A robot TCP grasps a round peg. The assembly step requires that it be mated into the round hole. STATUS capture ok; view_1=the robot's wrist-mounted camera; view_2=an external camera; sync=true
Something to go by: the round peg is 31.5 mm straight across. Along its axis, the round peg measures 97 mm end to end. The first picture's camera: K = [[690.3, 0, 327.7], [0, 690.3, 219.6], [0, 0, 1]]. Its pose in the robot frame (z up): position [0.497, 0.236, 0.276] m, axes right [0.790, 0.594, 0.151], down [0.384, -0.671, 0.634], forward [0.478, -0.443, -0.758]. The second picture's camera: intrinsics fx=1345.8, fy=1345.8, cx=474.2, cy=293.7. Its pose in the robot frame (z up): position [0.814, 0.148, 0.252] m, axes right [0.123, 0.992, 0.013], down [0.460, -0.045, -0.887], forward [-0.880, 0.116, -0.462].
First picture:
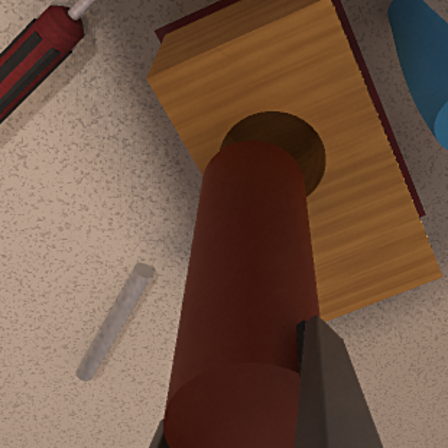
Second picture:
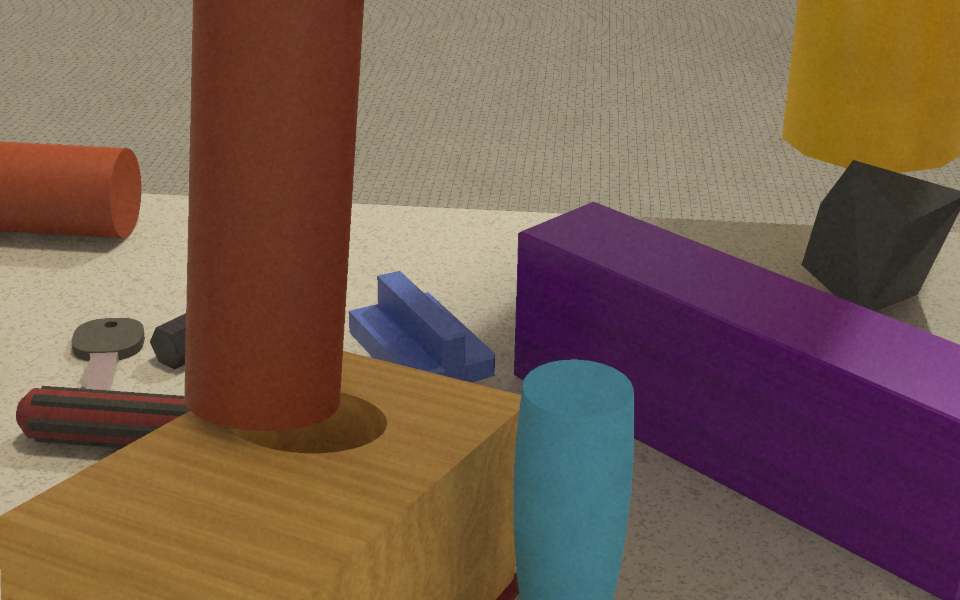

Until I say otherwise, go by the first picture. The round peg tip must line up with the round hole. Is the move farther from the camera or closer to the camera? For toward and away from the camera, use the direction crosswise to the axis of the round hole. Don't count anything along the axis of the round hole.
Closer
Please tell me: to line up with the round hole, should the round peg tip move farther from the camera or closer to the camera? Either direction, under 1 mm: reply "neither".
Closer
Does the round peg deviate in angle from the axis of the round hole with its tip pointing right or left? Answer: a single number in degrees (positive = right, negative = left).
0
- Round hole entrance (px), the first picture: (272, 161)
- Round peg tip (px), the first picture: (253, 187)
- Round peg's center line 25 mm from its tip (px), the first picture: (252, 229)
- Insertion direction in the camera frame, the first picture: [-0.08, -0.50, 0.86]
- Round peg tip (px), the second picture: (262, 399)
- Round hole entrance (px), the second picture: (307, 418)
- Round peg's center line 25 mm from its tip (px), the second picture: (267, 283)
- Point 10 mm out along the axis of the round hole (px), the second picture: (309, 373)
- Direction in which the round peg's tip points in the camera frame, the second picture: [-0.09, 0.95, 0.31]
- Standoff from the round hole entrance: 4 mm
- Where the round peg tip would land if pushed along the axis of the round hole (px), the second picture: (262, 415)
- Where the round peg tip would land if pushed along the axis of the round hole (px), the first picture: (253, 182)
